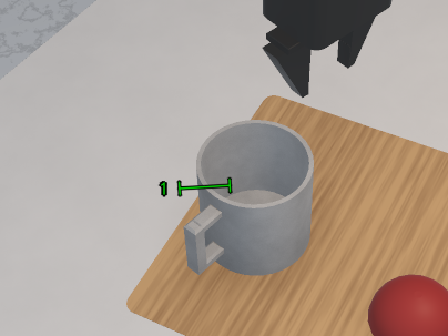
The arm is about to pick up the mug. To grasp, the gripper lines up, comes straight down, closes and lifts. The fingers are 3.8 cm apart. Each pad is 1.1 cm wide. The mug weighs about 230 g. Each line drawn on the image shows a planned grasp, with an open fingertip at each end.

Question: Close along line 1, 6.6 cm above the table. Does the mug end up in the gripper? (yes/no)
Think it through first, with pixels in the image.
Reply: Open fingertips: [179, 188] and [229, 185]
Way in: clear.
The fingers overlap it by 1.8 cm from their tips.
Width at the pads: 0.4 cm
Once gripped, the pads press on it head-on.
Weight: about 230 g
Center of mass: [250, 208], 3.7 cm horizontally from the middle of where it's gripped
The pads can hold that.
Answer: yes
